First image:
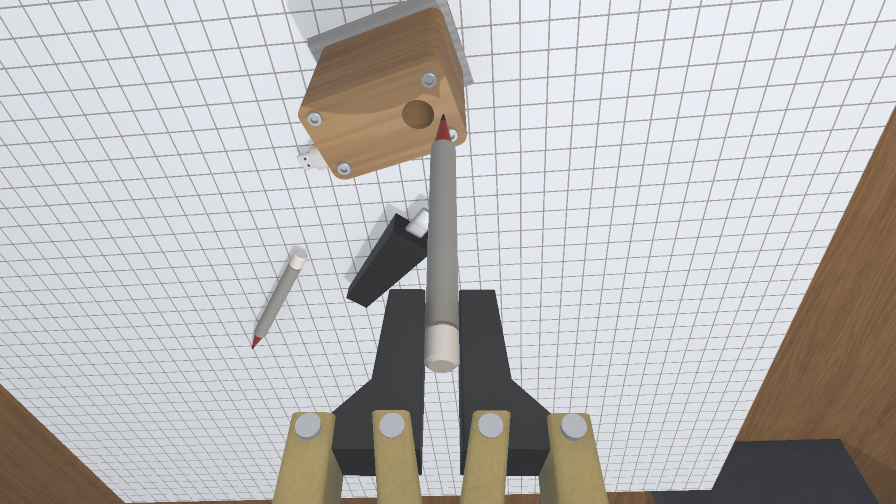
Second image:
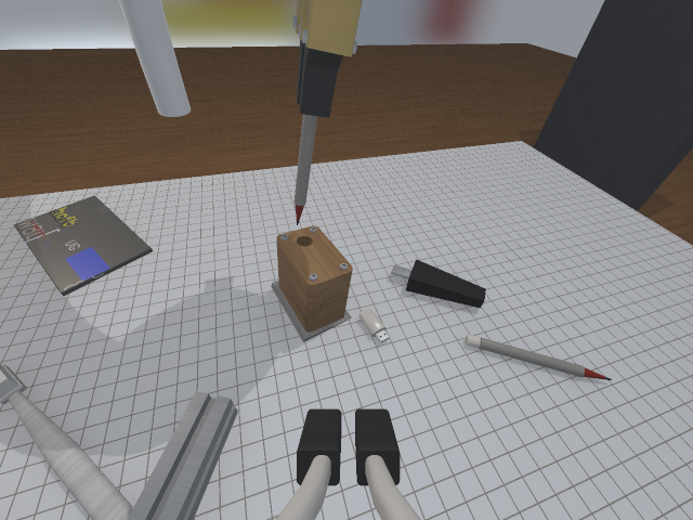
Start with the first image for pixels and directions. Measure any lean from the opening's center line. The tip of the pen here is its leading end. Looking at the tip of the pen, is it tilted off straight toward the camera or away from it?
Toward

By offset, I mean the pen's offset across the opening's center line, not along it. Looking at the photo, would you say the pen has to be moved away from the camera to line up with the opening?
Yes

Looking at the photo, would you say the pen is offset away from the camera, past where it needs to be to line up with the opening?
No

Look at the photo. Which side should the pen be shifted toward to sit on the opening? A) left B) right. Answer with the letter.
A
